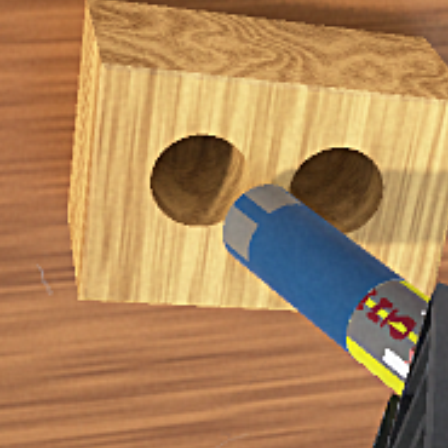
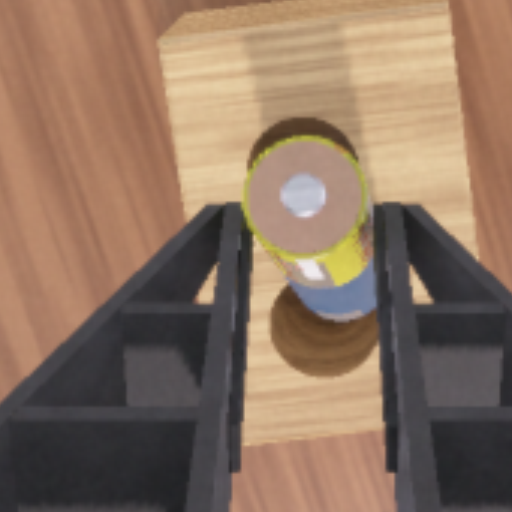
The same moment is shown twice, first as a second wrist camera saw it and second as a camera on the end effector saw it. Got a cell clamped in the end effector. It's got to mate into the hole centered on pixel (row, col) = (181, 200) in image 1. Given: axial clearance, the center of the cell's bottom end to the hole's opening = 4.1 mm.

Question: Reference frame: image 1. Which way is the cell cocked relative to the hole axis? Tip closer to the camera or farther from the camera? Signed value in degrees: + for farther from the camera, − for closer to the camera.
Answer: -11
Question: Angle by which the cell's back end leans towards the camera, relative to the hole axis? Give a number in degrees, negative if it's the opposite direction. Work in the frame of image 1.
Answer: -11
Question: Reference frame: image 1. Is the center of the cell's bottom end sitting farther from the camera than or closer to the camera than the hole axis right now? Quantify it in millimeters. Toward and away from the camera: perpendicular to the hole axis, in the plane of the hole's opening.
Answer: 6 mm farther
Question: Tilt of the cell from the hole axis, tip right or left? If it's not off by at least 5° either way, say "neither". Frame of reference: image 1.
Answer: left
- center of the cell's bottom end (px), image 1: (257, 221)
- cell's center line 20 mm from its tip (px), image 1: (351, 296)
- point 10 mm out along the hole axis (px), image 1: (212, 216)
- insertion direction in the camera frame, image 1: [-0.27, -0.53, 0.81]
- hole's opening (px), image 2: (324, 325)
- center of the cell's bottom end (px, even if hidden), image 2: (342, 272)
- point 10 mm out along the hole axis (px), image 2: (321, 352)
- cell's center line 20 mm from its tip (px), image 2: (327, 243)
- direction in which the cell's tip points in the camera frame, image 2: [0.09, 0.16, 0.98]
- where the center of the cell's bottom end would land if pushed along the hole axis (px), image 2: (342, 263)
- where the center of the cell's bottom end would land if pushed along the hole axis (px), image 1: (251, 207)
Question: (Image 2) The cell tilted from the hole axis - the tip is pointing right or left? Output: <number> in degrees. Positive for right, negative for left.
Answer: 5
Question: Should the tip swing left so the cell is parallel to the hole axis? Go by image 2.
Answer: yes
